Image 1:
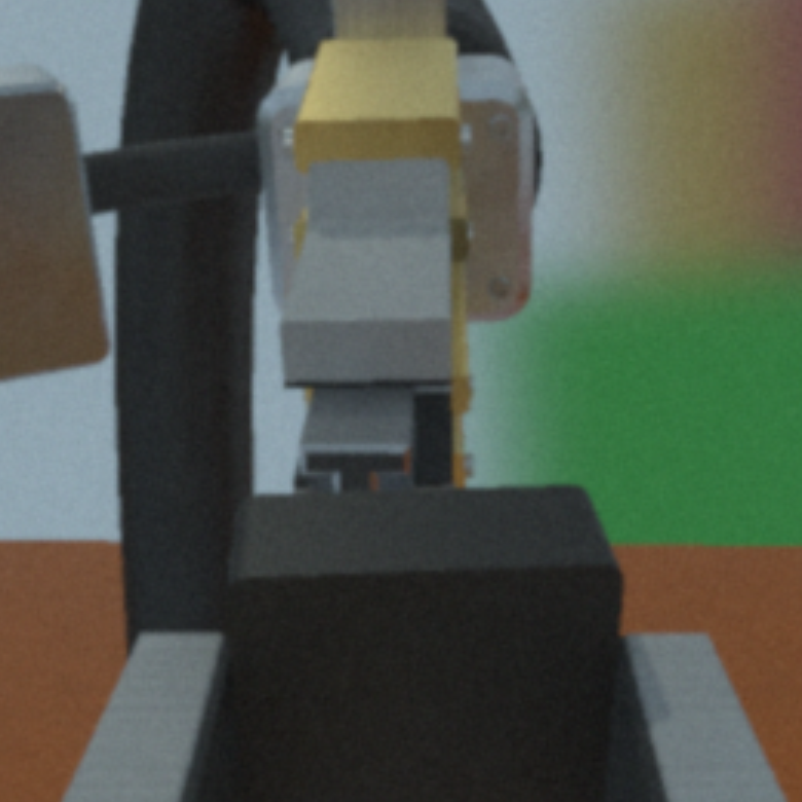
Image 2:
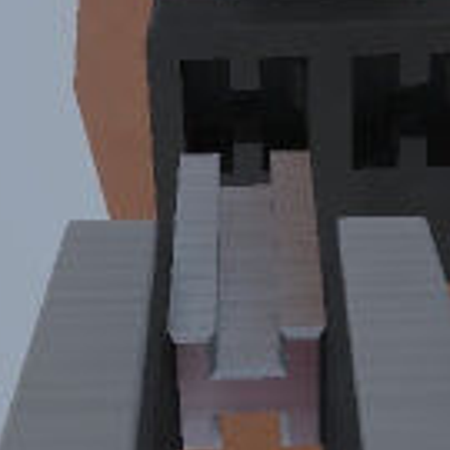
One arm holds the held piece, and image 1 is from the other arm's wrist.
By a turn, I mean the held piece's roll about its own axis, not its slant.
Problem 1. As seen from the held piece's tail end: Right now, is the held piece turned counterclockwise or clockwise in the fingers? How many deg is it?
counterclockwise, 1°
